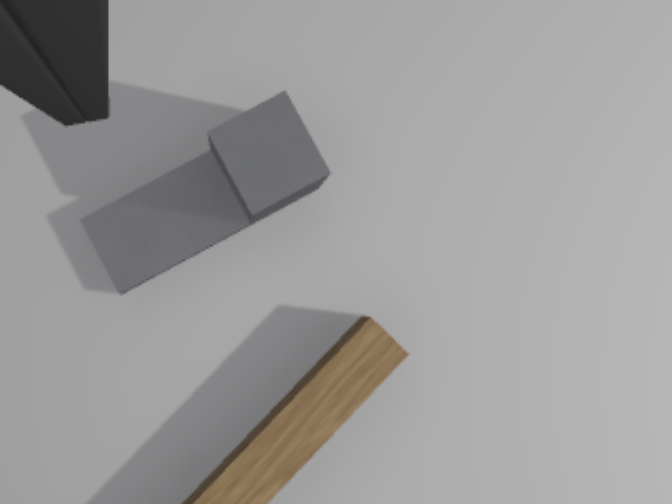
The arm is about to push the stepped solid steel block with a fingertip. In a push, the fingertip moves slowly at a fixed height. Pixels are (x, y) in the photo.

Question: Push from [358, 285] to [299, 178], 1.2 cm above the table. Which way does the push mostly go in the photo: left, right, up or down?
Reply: up

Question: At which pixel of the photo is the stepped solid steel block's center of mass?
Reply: [237, 179]

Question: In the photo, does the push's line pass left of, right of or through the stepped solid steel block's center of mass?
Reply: Right of it

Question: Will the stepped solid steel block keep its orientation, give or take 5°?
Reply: No
